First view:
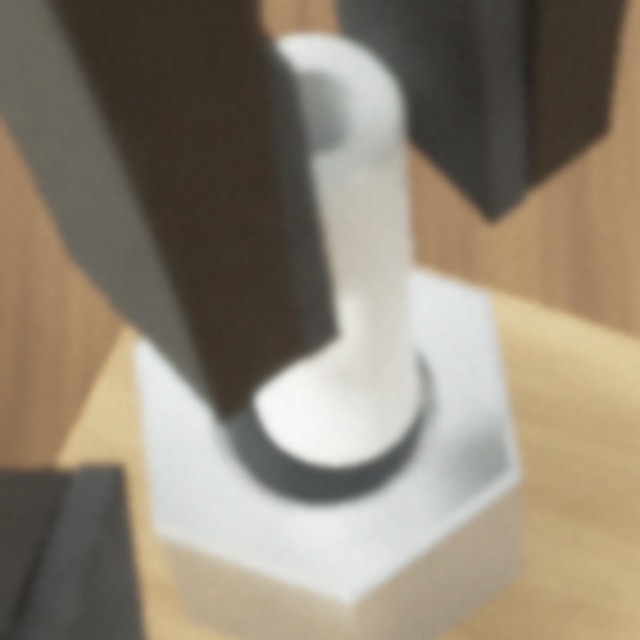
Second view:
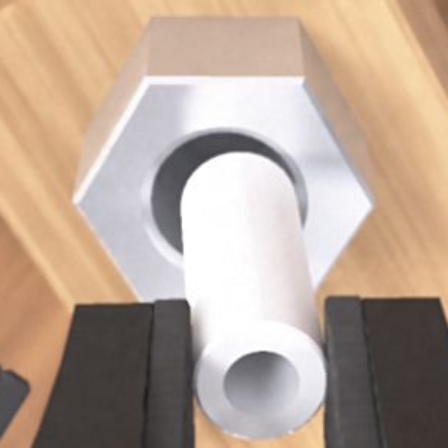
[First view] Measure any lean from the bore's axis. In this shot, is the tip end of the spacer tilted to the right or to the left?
It's tilted to the left.

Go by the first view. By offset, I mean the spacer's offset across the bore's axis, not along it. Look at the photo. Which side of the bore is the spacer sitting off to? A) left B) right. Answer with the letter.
B

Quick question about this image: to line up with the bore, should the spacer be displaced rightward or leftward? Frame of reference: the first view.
It should be displaced leftward.
